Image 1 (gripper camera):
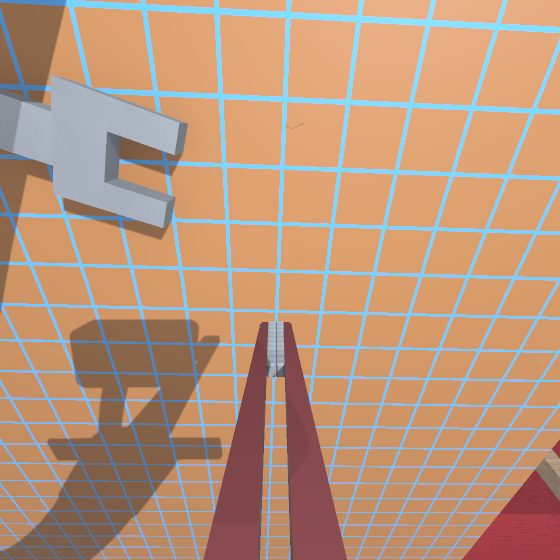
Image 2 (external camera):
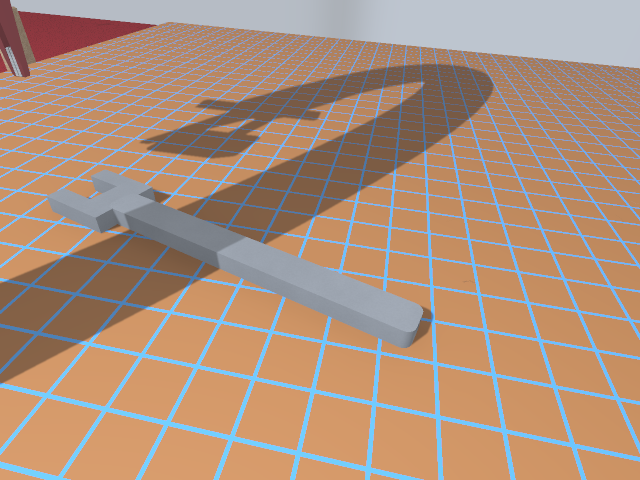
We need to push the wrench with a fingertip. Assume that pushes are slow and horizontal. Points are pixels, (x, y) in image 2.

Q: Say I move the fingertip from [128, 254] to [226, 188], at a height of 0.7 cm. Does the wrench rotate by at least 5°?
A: Yes.
